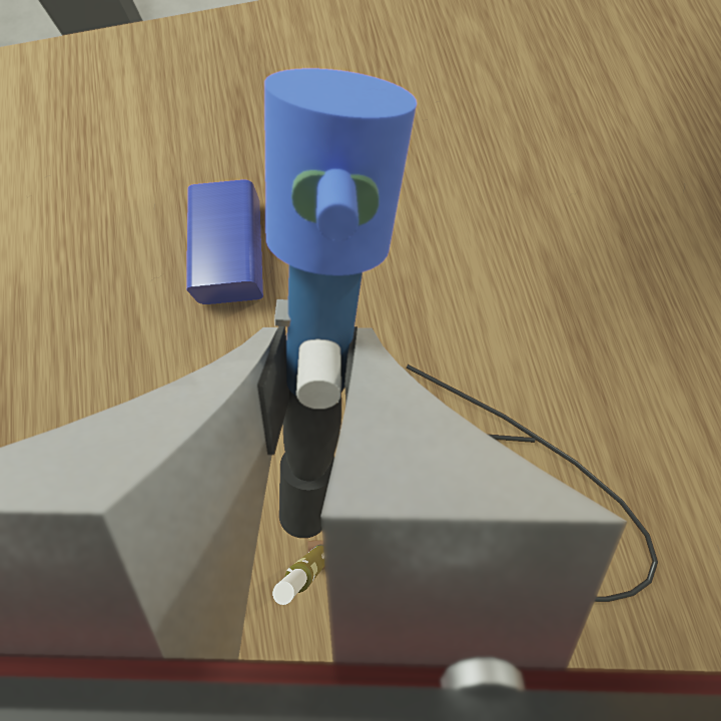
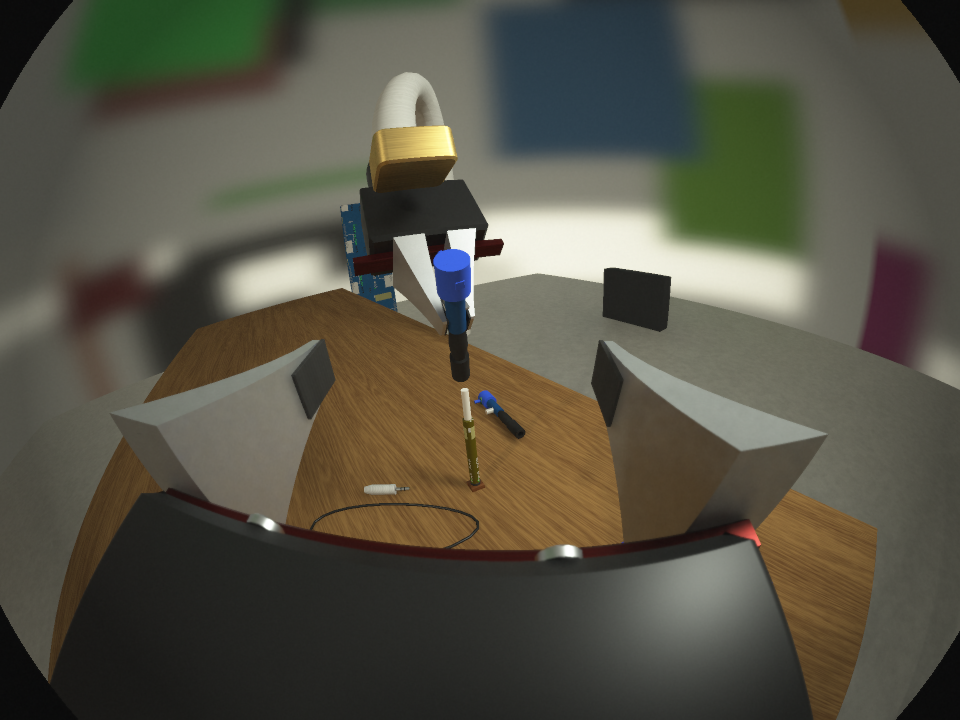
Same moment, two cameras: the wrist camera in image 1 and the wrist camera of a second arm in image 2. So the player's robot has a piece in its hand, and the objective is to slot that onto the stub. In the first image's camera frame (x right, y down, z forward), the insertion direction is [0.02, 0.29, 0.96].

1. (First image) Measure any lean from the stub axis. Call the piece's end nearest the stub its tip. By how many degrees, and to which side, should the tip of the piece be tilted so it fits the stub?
8.5° to the right
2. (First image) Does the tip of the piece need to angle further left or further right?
Further right
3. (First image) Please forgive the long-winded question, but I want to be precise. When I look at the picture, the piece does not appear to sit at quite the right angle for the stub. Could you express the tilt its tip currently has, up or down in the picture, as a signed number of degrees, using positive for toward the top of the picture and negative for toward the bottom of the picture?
-30.0°
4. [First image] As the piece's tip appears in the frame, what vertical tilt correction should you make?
Tip tilted up
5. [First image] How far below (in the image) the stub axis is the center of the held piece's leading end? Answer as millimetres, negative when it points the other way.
-21.8
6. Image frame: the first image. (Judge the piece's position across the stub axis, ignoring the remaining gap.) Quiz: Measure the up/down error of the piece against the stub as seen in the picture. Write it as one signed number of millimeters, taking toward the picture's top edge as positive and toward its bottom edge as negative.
+21.8 mm
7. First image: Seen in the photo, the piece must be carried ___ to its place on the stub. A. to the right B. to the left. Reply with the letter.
B
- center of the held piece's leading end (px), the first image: (304, 515)
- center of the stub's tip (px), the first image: (283, 592)
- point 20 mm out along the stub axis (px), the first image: (268, 607)
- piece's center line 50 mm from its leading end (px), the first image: (316, 376)
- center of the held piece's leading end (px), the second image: (460, 374)
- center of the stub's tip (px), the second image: (464, 389)
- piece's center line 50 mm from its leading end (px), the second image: (456, 326)
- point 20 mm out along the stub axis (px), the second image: (462, 366)
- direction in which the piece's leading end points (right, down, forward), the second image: [-0.02, 0.59, 0.81]
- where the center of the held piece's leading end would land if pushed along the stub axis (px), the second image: (464, 405)
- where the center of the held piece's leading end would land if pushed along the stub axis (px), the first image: (315, 512)
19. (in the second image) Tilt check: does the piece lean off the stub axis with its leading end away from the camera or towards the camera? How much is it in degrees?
away, 31.4°
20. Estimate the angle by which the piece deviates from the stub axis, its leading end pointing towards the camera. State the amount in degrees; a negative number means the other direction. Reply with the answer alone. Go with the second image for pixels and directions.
-31.4
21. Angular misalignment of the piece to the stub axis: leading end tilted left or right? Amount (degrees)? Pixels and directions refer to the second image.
left, 0.8°
